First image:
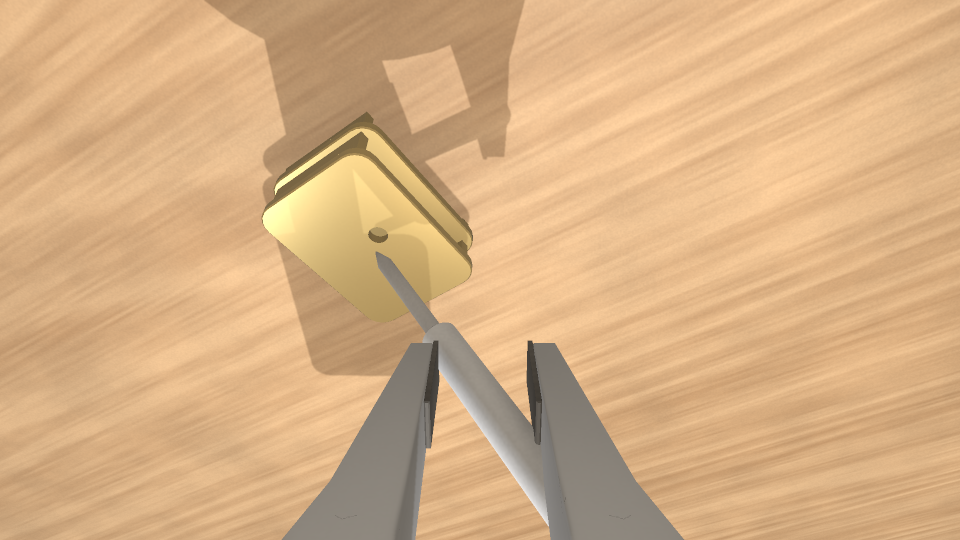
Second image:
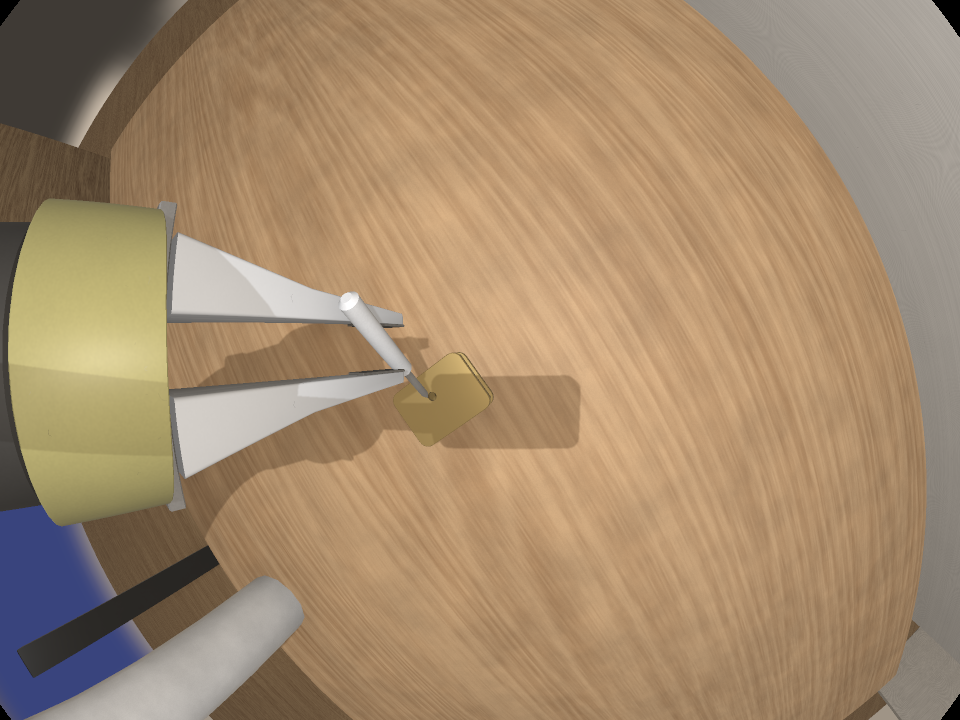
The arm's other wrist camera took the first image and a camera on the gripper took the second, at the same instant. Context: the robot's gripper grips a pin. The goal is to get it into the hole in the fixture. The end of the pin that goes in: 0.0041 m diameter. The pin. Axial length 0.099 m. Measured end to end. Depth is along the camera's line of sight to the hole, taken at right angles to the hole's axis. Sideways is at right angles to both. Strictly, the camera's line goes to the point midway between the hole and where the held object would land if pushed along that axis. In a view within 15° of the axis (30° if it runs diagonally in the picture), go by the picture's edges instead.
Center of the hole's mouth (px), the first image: [378, 235]
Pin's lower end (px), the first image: [376, 252]
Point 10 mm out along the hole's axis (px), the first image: [373, 257]
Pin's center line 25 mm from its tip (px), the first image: [414, 304]
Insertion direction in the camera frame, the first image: [0.00, -0.65, 0.76]
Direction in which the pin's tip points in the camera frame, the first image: [-0.49, -0.54, 0.68]
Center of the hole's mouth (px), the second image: [432, 396]
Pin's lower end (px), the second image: [427, 397]
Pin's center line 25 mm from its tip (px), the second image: [413, 380]
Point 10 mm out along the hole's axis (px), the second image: [427, 398]
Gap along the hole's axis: 8 mm
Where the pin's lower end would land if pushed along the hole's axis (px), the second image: [431, 395]
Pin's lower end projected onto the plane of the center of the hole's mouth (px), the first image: [379, 234]
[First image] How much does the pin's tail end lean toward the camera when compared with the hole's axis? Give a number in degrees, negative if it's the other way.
+10
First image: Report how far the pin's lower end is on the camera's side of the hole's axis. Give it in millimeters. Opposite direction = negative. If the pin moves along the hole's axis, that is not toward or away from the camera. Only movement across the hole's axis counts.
0
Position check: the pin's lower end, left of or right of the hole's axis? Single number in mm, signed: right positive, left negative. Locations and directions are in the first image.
0
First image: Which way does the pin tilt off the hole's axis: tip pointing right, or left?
Left
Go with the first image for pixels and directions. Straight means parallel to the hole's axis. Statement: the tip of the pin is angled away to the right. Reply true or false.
false
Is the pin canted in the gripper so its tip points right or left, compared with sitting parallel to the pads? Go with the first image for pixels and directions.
Left
